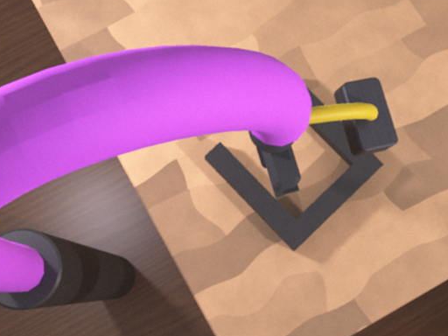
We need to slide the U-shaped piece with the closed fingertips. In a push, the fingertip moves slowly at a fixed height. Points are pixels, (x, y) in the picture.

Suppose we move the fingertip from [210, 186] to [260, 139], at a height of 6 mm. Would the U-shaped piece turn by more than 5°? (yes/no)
yes
